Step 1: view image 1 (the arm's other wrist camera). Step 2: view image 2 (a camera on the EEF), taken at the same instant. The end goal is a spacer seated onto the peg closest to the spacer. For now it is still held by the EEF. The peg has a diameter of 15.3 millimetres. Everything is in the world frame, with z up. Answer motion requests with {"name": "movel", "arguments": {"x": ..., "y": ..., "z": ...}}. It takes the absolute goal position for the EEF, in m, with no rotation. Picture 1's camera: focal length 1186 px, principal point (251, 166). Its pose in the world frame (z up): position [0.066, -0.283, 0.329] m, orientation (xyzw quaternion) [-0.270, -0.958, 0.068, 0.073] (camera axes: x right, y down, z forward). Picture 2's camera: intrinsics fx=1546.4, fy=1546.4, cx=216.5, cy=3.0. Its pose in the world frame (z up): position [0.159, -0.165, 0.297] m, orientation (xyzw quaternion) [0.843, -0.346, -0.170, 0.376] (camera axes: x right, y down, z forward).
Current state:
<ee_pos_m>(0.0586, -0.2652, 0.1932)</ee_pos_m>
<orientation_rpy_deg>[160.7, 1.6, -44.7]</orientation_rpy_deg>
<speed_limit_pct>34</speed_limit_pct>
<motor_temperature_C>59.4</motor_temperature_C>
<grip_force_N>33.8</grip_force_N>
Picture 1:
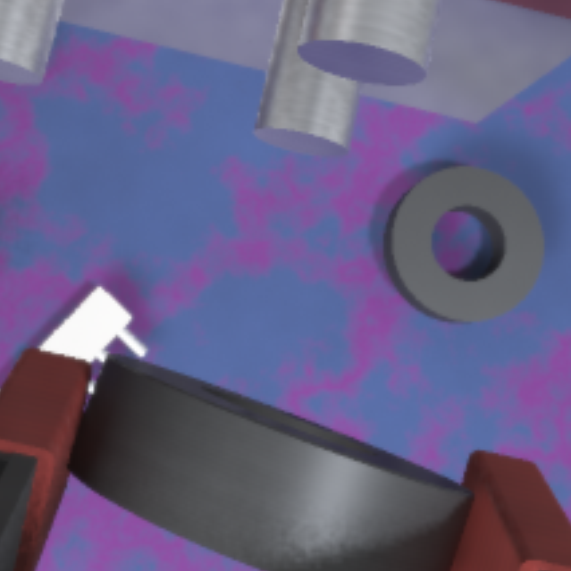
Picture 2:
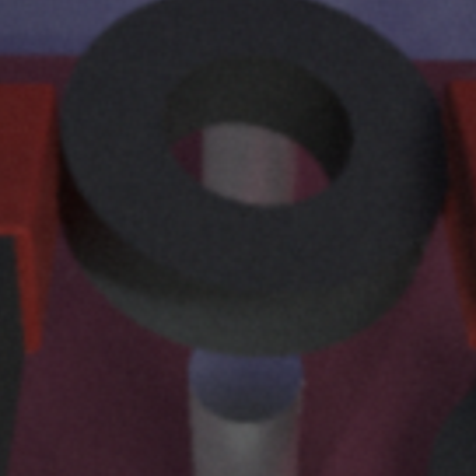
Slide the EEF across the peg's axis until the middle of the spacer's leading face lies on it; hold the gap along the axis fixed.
{"name": "movel", "arguments": {"x": 0.0589, "y": -0.2655, "z": 0.1932}}
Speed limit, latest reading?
34%
